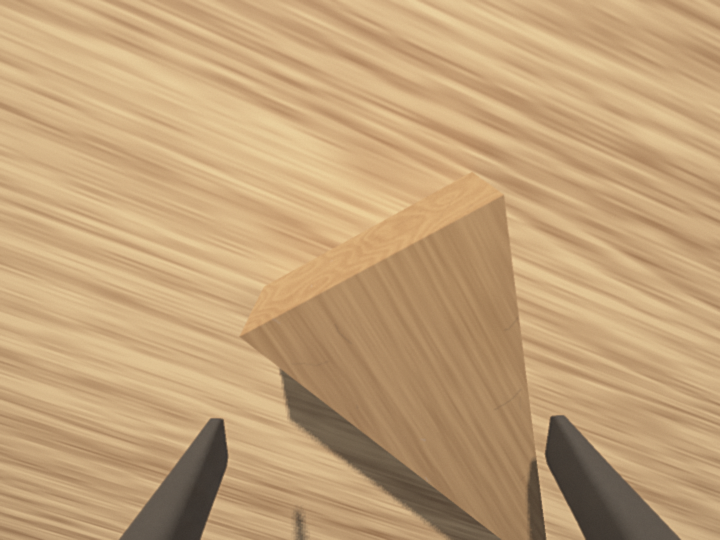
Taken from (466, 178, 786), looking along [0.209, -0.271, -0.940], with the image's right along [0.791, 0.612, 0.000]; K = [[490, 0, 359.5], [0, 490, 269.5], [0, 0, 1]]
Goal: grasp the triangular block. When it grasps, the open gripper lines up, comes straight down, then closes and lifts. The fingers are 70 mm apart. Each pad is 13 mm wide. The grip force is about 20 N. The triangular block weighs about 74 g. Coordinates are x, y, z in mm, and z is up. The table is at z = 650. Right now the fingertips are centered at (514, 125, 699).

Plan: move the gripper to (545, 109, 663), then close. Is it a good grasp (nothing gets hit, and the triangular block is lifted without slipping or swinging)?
Yes.
